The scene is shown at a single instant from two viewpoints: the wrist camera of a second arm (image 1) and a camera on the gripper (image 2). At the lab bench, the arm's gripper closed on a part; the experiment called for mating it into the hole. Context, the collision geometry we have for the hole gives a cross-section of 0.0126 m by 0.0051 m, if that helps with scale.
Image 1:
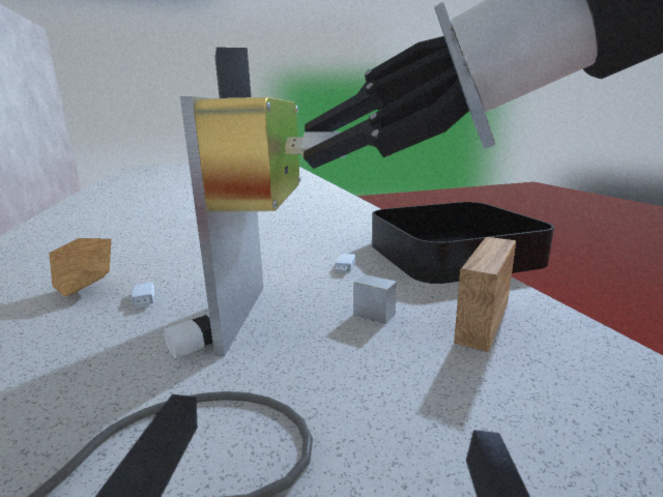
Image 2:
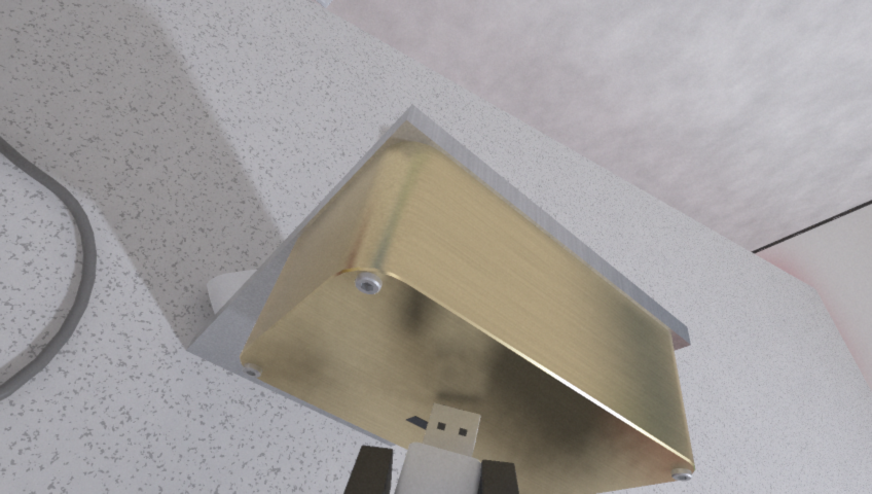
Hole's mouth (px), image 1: (286, 170)
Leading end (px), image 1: (286, 145)
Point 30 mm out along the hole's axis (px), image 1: (328, 169)
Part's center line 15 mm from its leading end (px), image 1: (307, 145)
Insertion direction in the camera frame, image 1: [-1.00, 0.00, 0.08]
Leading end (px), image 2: (456, 412)
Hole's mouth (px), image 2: (427, 426)
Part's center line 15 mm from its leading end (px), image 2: (442, 471)
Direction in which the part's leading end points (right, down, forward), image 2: [0.25, -0.66, 0.71]
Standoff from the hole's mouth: 1.9 mm
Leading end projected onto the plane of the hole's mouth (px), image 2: (457, 405)
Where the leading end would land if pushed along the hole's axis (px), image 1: (283, 145)
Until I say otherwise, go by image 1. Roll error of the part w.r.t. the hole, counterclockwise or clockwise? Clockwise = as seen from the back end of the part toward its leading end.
Counterclockwise
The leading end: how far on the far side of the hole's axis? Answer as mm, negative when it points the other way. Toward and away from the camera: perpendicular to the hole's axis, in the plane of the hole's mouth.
-5.7
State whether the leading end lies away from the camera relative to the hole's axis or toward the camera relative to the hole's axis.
Toward
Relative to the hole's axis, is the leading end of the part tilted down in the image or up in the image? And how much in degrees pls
Up, 1°
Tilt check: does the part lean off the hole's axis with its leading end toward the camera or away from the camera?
Away
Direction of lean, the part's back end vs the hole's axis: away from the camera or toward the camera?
Toward
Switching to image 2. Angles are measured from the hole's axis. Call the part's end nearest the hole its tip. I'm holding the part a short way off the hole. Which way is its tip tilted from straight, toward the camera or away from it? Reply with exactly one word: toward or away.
away
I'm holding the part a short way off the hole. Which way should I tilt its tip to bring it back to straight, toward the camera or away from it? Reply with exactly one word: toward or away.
toward
